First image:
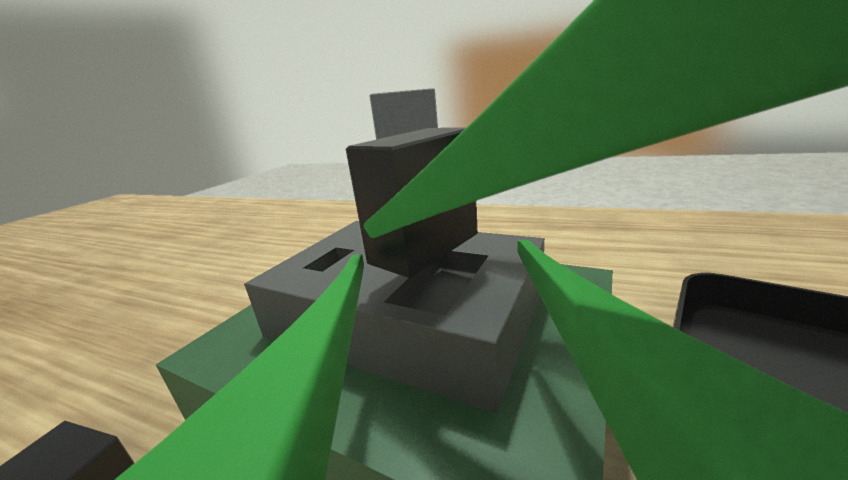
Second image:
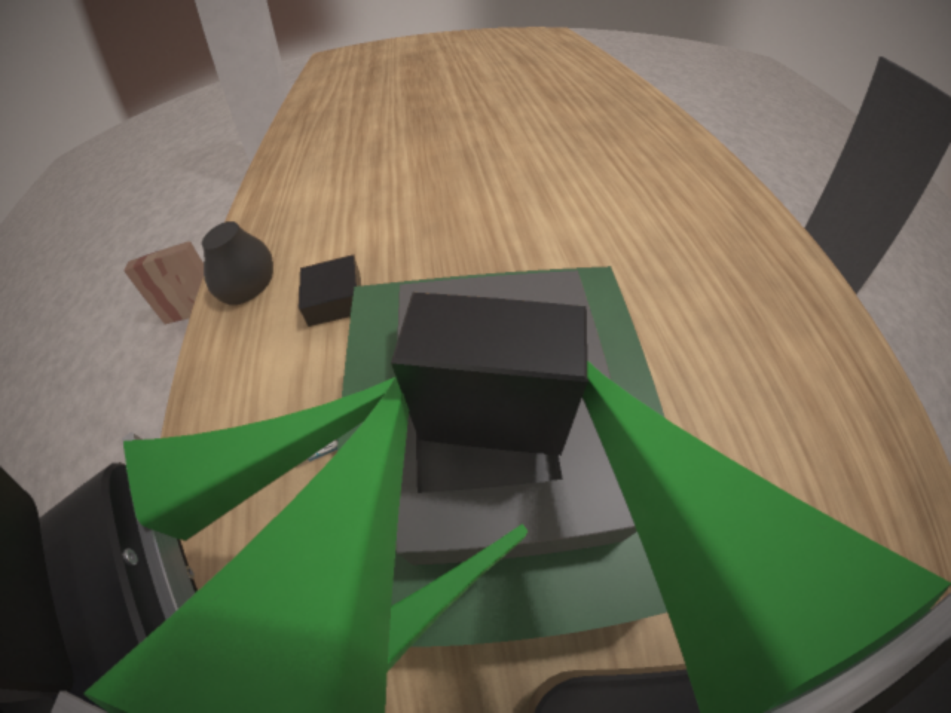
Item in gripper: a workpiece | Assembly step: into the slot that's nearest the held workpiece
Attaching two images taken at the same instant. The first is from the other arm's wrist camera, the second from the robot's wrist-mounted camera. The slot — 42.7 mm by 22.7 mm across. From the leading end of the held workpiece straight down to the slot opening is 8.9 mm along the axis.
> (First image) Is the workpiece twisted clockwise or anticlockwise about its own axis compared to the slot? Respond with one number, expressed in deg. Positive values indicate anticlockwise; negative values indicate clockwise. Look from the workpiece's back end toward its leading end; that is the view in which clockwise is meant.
-13
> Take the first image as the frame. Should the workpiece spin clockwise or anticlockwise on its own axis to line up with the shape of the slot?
anticlockwise
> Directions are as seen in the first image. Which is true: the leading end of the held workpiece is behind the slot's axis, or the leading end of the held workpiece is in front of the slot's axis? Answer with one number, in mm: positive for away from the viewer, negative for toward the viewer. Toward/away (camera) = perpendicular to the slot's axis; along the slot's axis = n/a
5.6
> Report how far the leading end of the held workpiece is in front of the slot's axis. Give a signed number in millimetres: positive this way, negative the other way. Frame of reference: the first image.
-5.6
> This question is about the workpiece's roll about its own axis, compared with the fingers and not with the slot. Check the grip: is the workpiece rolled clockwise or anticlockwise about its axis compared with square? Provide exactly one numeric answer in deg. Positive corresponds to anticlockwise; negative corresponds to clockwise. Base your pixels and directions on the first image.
-13
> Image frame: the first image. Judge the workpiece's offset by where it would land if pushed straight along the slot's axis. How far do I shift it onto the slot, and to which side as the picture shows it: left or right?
4.6 mm to the right
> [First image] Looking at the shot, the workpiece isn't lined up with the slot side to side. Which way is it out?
Left
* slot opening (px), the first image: [441, 276]
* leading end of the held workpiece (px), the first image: [425, 249]
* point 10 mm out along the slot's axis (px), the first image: [438, 252]
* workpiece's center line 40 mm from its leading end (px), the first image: [413, 138]
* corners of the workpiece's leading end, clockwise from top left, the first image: [370, 265], [438, 228], [475, 235], [409, 278]
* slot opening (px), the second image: [486, 451]
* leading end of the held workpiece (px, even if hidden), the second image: [493, 418]
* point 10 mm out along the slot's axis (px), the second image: [486, 438]
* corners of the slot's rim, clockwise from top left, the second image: [415, 424], [550, 411], [562, 479], [417, 493]
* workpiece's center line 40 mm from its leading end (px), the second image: [493, 332]
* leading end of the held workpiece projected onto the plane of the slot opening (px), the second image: [493, 431]
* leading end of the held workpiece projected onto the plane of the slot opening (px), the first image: [428, 270]
